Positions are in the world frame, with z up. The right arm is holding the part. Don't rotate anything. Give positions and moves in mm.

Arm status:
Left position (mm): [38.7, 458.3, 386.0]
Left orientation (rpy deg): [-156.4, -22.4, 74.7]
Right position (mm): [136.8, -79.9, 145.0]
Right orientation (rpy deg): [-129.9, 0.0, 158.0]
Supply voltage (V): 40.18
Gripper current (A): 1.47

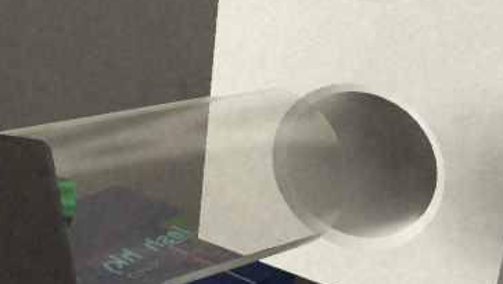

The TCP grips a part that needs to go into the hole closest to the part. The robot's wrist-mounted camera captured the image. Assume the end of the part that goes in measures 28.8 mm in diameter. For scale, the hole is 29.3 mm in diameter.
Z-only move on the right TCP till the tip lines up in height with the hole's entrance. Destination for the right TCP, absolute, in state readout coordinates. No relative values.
[136.8, -79.9, 122.3]
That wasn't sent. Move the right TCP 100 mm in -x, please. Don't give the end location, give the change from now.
[-100.0, 0.0, 0.0]
